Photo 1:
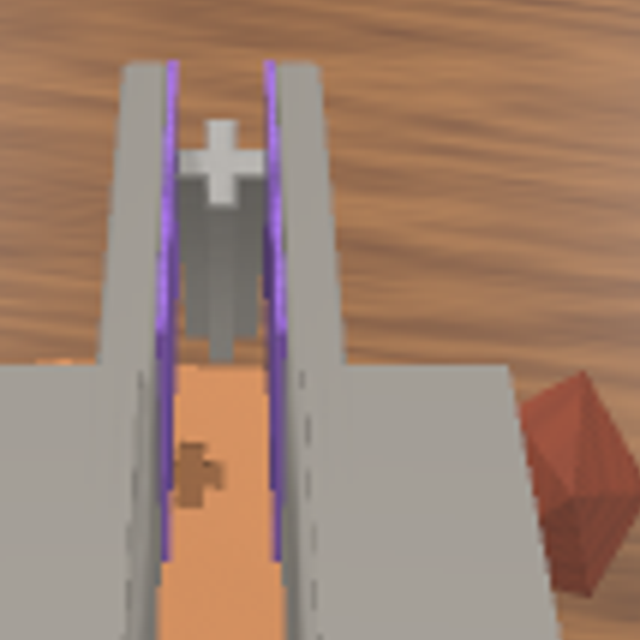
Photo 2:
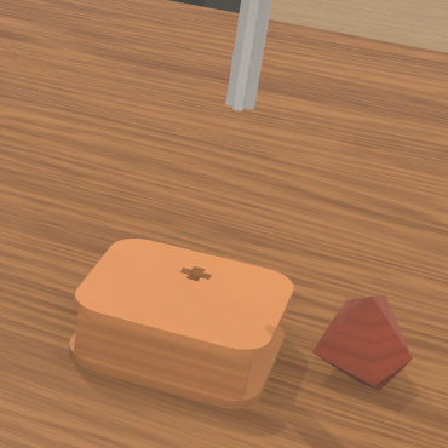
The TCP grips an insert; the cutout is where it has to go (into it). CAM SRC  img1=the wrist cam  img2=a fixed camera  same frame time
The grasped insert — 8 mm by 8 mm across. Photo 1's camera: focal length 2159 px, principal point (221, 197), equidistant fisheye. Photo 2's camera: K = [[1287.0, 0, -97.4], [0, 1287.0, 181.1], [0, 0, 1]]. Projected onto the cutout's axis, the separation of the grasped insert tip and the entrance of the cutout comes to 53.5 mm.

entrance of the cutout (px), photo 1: (190, 474)
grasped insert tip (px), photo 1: (222, 326)
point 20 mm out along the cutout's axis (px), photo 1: (187, 440)
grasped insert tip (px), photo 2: (239, 106)
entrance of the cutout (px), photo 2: (195, 273)
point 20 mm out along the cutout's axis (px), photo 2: (205, 214)
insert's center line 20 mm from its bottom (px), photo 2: (250, 41)
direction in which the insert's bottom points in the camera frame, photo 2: [-0.03, 0.90, 0.43]
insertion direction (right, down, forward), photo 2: [-0.05, 0.91, 0.41]
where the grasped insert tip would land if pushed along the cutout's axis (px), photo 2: (213, 270)
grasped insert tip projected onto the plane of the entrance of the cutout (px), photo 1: (222, 438)
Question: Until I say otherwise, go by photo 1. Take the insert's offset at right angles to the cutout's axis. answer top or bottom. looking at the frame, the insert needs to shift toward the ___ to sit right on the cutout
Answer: bottom
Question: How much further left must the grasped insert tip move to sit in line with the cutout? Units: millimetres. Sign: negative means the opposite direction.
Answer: 4
